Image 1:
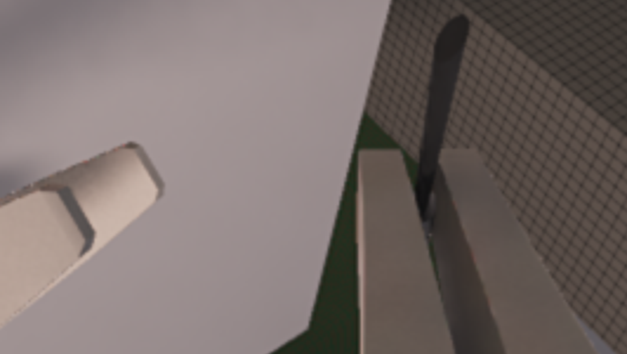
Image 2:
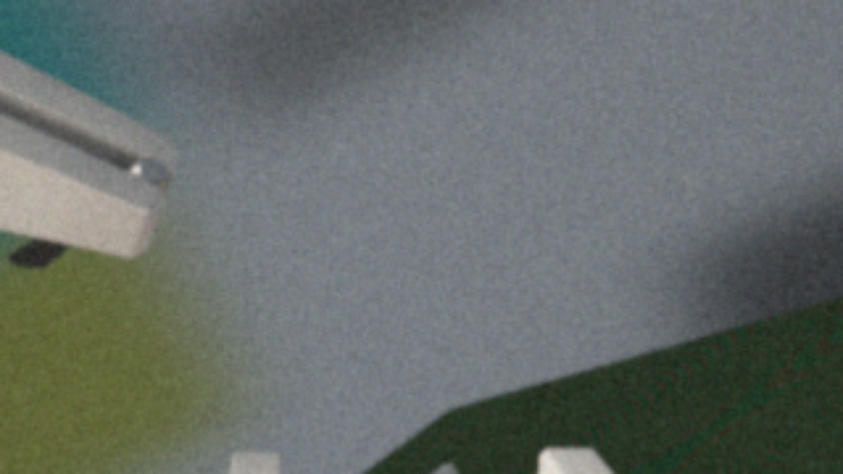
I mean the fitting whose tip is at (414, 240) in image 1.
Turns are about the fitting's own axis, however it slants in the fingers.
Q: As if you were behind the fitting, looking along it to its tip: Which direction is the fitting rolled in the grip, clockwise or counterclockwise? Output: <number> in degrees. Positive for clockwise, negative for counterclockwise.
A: 27

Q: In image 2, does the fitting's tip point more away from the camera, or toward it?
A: toward

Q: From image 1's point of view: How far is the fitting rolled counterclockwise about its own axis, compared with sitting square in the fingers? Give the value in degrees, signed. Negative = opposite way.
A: -27

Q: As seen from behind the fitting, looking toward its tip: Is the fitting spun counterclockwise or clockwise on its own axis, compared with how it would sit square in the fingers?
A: clockwise

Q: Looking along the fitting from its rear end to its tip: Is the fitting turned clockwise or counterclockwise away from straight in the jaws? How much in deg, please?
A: clockwise, 27°
